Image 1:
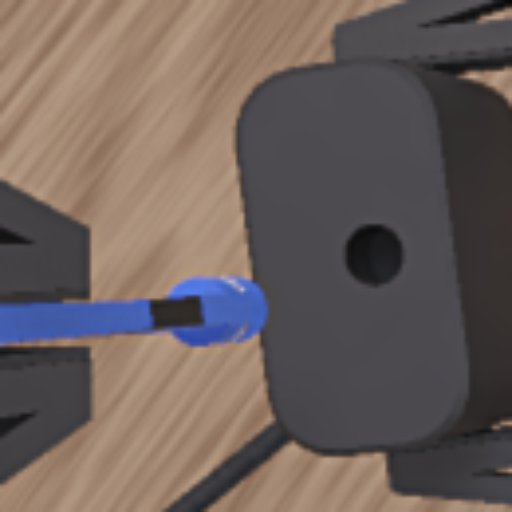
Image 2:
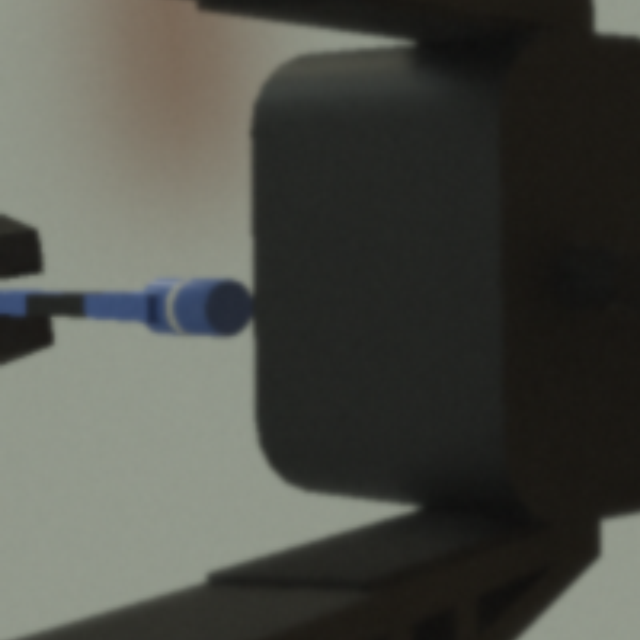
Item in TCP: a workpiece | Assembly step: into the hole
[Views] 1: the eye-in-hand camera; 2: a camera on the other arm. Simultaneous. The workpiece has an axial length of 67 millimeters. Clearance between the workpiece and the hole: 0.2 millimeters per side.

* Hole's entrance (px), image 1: (373, 255)
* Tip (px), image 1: (236, 309)
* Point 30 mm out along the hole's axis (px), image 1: (265, 257)
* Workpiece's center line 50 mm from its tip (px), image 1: (11, 326)
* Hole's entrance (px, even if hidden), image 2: (328, 272)
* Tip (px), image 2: (229, 308)
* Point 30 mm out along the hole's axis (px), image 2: (149, 268)
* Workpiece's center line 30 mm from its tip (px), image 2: (58, 303)
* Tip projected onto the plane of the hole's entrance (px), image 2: (379, 314)
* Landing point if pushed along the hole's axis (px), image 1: (328, 302)

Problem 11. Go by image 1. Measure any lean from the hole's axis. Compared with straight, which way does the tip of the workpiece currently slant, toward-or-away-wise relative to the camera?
Away from the camera

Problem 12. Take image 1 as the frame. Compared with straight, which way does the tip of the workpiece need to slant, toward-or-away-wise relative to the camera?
Toward the camera

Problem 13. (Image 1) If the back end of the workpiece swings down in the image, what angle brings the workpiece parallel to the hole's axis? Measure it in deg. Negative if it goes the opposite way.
0

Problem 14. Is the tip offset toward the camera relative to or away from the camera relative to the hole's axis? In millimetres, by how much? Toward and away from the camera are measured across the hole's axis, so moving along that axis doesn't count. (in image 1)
Away, 5 mm

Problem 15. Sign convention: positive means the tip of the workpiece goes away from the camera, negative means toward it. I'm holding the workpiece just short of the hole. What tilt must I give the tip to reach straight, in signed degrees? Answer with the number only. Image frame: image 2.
-4

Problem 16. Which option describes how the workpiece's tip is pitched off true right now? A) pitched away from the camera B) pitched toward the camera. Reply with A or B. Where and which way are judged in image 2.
A

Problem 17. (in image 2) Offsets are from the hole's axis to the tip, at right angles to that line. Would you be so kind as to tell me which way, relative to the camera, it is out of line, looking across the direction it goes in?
Away from the camera
